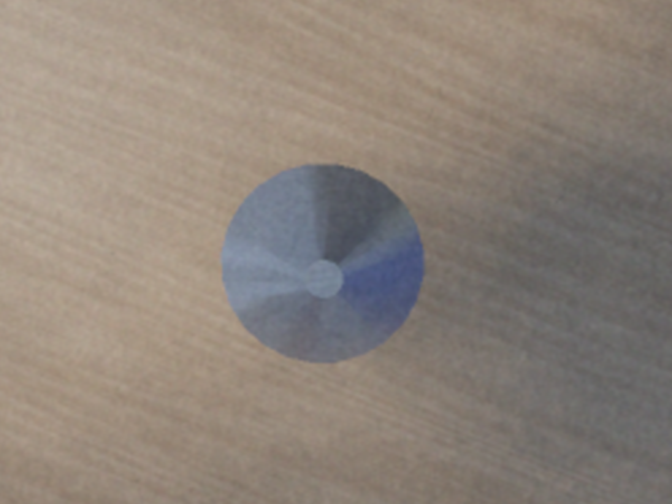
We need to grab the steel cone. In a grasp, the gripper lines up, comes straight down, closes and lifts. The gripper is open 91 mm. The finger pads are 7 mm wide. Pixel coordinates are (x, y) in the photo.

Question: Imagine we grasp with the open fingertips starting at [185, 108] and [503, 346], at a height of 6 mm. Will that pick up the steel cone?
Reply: No
